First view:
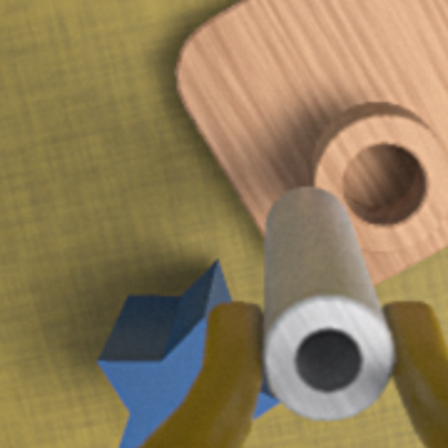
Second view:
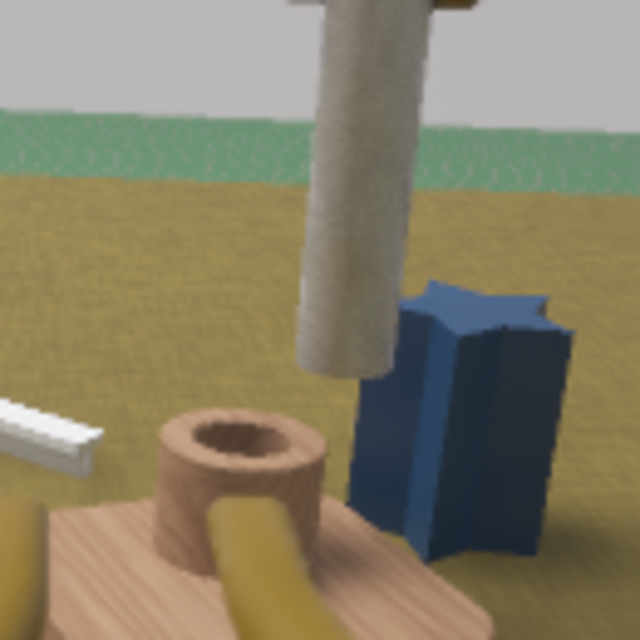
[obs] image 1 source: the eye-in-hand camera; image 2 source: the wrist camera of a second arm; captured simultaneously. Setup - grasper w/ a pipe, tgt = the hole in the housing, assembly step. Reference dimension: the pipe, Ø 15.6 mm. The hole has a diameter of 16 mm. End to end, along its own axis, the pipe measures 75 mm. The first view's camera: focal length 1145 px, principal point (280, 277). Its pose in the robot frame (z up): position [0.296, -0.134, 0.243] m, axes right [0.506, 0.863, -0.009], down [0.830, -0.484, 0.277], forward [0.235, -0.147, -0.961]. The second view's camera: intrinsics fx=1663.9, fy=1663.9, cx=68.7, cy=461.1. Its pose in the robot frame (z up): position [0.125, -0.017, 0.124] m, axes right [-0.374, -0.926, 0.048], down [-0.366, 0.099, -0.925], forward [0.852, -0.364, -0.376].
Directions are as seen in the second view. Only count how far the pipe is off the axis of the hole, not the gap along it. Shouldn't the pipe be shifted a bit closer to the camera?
Yes

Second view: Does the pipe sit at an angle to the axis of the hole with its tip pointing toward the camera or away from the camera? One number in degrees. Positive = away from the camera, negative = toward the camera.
2

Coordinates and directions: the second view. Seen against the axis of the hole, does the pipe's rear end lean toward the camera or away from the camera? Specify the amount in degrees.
Toward, 2°

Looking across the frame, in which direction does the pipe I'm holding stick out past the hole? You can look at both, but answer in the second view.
To the right.

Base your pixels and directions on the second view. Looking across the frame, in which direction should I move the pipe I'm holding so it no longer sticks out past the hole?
To the left.
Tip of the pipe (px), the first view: (307, 229)
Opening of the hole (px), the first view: (384, 185)
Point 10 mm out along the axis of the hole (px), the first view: (388, 196)
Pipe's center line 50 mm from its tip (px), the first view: (319, 303)
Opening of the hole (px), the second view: (243, 436)
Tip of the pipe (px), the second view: (343, 362)
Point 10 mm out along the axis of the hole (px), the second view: (249, 377)
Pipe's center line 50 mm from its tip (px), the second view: (374, 43)
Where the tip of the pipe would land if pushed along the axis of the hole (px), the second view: (335, 433)
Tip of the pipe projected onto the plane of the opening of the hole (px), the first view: (306, 213)

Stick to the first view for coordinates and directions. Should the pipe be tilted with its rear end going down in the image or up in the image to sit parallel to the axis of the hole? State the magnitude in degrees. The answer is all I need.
Down, 2°

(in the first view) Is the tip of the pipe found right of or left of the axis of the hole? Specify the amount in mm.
Left, 14.6 mm

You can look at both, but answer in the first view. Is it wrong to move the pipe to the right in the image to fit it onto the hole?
No
